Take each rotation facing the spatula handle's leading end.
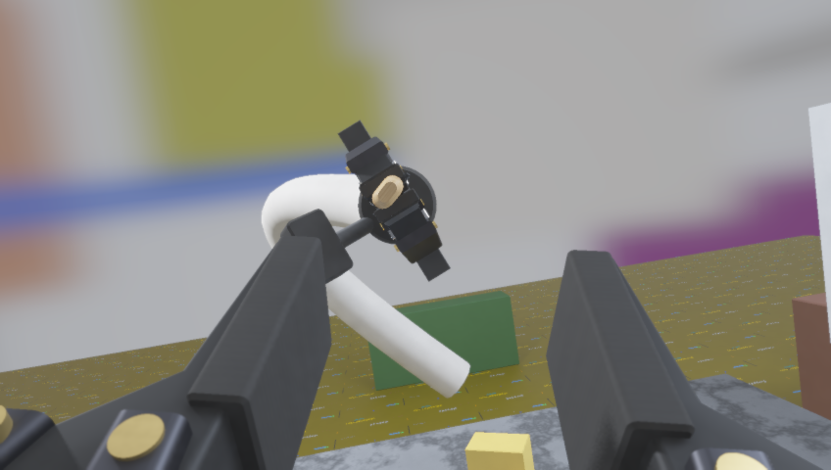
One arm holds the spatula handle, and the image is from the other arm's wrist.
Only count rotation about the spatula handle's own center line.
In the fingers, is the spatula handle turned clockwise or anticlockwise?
Anticlockwise
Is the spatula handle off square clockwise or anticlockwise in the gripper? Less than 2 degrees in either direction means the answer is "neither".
Anticlockwise
